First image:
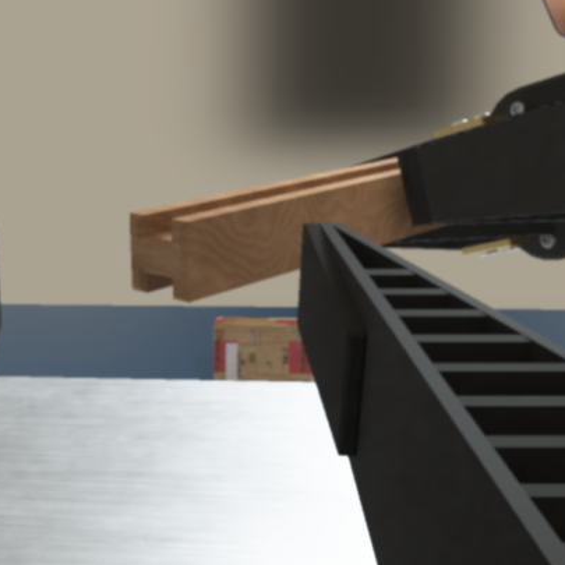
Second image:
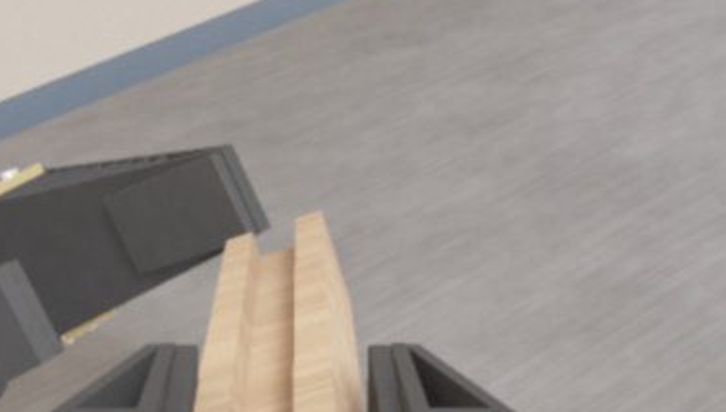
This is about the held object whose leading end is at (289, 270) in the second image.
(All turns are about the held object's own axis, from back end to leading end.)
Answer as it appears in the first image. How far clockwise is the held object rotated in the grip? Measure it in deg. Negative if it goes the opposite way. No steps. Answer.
18

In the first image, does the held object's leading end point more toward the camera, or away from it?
toward

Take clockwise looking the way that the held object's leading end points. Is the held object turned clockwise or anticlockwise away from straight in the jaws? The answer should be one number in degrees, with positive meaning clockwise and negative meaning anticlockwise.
-18

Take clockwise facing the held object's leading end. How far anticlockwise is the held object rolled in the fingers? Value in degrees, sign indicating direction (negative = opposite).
-18
